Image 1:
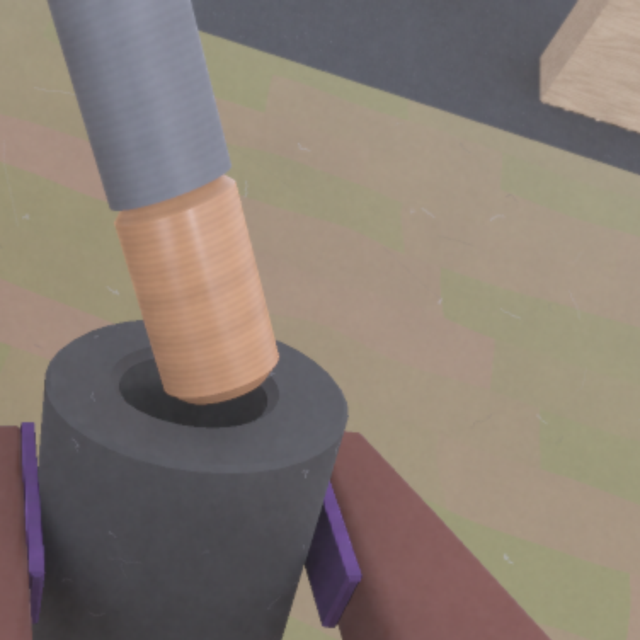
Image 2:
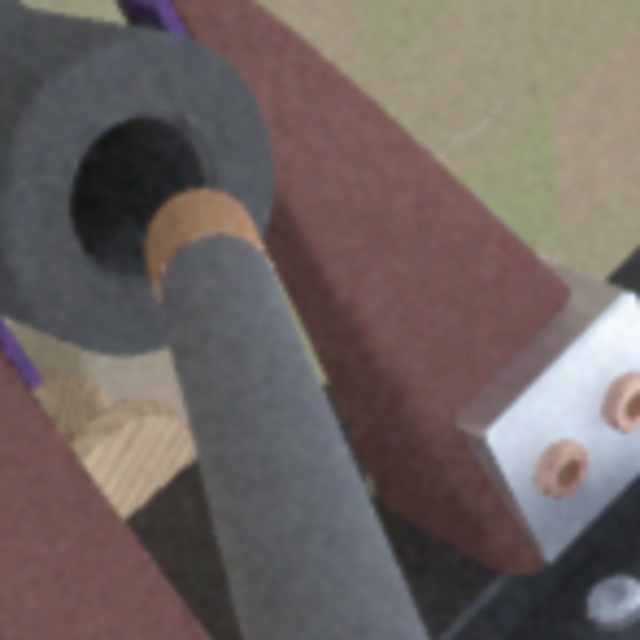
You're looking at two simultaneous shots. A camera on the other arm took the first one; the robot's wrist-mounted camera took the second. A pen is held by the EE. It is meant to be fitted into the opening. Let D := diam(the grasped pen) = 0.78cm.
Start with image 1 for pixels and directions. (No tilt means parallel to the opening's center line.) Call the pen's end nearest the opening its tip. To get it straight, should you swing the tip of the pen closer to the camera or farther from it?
farther
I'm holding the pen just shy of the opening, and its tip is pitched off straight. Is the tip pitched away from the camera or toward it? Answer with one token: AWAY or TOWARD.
TOWARD
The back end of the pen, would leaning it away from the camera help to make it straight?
No
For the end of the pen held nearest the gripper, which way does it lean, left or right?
left
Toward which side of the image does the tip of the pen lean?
Right
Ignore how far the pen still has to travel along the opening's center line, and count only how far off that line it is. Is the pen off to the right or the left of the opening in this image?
The right
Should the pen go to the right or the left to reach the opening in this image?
The left
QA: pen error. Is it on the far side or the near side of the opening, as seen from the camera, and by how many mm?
Near side, 4.0 mm
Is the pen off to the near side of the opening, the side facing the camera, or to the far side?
near
